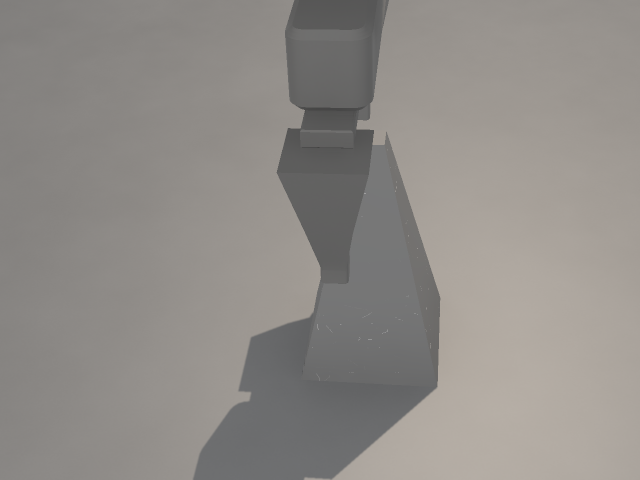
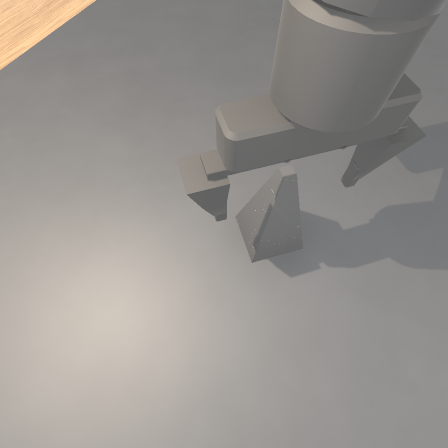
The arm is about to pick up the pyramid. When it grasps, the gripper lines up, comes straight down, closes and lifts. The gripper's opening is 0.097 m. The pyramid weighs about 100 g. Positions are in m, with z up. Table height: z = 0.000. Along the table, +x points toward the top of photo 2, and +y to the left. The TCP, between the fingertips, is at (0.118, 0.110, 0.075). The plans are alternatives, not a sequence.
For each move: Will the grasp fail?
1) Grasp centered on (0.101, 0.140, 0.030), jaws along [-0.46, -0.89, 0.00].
Yes.
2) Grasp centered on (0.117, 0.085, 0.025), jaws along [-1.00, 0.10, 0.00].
Yes.
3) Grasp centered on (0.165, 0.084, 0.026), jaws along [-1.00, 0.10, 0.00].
Yes.
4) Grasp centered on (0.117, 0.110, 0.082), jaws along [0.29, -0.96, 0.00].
No.
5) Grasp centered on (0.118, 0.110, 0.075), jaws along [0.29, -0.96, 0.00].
No.
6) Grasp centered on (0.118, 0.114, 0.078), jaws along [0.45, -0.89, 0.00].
No.
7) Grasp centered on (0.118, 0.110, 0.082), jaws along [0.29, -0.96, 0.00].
No.
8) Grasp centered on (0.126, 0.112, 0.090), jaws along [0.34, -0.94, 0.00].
No.
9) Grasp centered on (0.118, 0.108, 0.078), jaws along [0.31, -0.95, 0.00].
No.
